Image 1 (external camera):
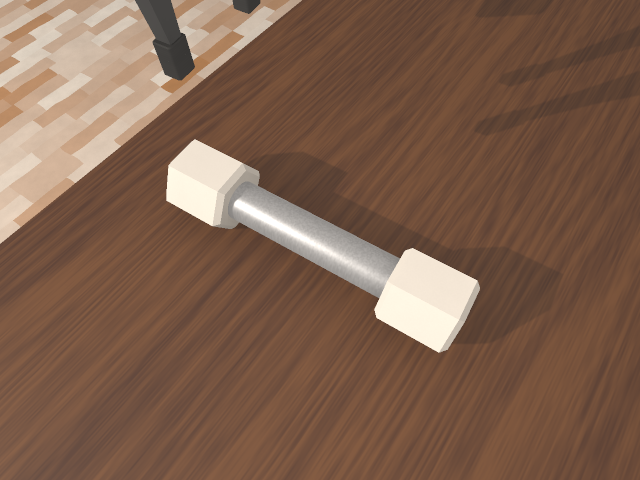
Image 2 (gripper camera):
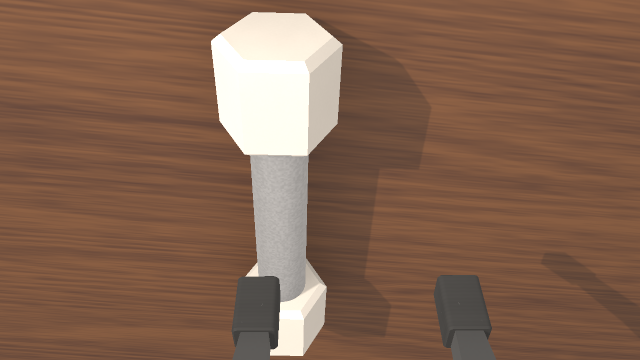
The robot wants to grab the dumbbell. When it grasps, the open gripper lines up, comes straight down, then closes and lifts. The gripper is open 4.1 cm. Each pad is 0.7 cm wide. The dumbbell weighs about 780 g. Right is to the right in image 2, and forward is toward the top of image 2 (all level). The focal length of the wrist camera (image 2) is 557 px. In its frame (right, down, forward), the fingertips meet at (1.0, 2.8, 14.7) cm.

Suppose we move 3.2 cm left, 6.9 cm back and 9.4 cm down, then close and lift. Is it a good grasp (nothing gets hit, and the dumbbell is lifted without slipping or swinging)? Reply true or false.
true

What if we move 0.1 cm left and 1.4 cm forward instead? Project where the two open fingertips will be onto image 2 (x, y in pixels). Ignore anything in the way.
(273, 251) and (439, 250)

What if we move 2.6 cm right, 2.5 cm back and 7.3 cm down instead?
(357, 173) and (462, 172)

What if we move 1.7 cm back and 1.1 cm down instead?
(285, 291) and (422, 290)

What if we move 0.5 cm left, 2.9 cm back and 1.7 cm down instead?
(270, 297) and (397, 296)
